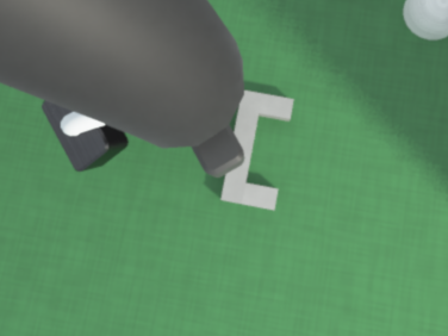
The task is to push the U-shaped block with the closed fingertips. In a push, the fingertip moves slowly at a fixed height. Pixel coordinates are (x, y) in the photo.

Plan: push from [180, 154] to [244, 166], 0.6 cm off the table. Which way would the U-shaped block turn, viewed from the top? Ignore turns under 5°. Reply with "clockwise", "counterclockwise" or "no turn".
counterclockwise
